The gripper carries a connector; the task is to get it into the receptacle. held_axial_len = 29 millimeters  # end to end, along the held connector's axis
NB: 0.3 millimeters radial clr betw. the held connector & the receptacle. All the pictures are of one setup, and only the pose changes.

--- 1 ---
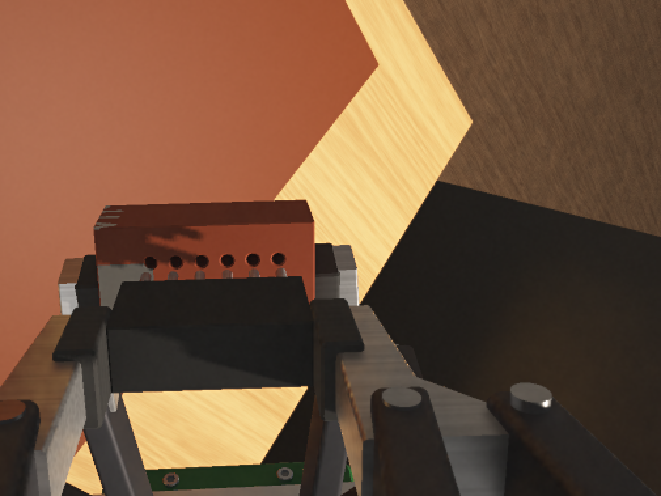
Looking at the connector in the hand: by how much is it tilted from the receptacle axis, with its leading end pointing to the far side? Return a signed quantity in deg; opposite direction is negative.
0.0

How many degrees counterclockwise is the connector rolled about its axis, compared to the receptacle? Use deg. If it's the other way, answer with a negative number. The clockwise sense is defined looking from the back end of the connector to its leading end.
0.0
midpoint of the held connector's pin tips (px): (214, 287)
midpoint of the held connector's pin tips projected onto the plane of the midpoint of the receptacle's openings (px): (214, 273)

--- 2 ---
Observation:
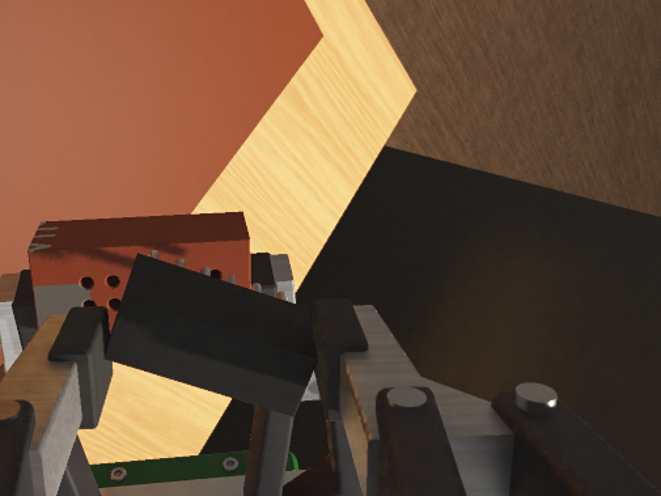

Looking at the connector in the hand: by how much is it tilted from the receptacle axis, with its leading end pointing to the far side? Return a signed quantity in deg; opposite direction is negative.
+3.3

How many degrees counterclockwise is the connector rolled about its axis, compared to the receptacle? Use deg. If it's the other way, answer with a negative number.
-21.1
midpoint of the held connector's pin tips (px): (213, 287)
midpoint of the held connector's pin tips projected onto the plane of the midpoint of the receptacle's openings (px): (211, 270)

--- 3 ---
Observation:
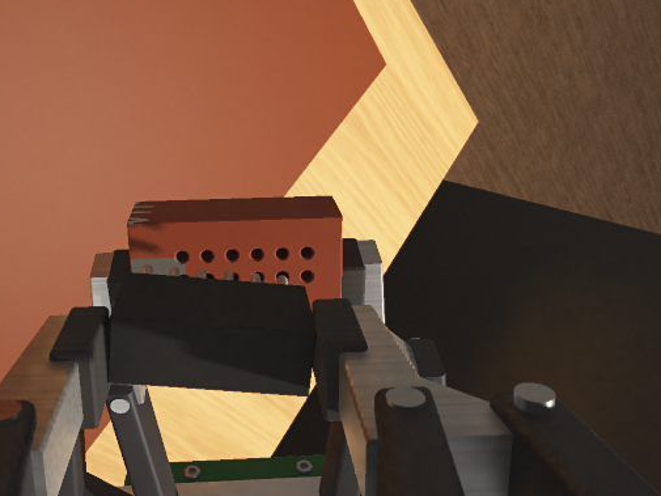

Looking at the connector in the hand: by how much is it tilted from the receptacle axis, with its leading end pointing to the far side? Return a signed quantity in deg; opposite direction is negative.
0.0

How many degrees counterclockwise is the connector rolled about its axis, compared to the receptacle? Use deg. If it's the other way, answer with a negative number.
-6.7
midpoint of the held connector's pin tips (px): (213, 287)
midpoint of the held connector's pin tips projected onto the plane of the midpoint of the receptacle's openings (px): (214, 266)

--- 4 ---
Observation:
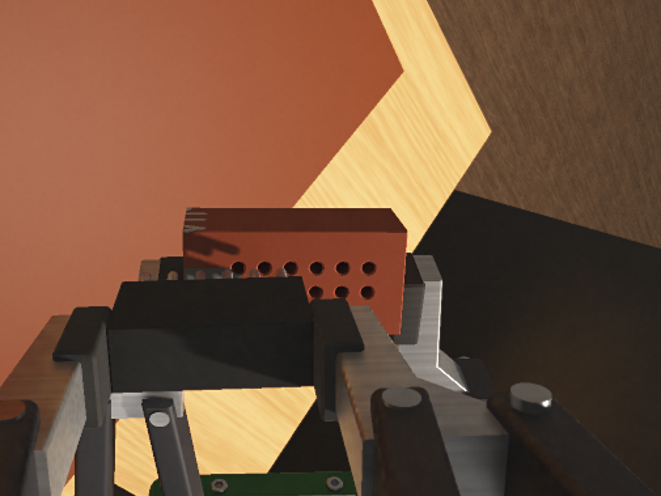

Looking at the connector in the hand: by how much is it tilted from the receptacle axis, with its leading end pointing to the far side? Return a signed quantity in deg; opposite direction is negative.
0.0

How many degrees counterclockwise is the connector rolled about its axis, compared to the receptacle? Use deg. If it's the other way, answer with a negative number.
+2.0
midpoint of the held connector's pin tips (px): (214, 287)
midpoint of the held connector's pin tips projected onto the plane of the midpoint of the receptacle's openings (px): (214, 279)

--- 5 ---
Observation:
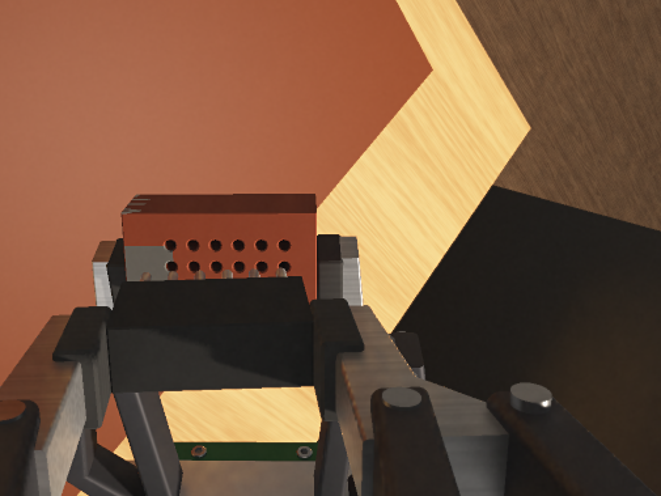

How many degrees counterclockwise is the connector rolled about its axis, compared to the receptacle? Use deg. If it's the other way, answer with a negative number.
0.0
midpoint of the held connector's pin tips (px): (214, 287)
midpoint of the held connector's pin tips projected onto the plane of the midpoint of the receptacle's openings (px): (226, 244)

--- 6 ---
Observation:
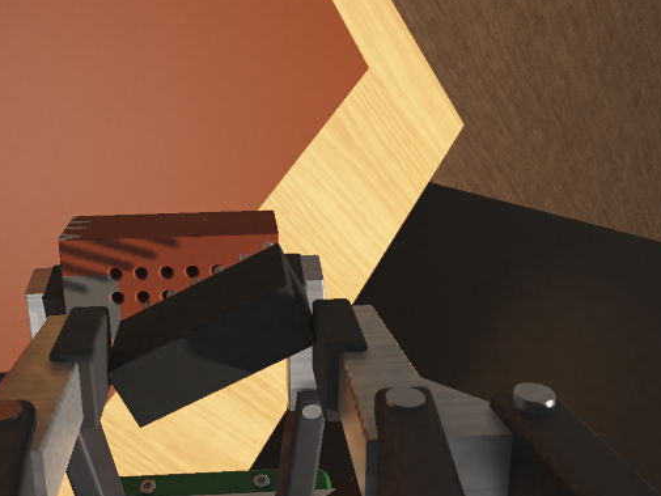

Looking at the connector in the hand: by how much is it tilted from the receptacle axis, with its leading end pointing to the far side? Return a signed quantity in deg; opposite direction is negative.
0.0

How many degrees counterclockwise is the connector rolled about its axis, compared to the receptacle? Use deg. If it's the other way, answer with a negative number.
+26.0
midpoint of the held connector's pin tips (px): (214, 287)
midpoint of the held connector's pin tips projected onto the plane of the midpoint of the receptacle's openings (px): (214, 273)
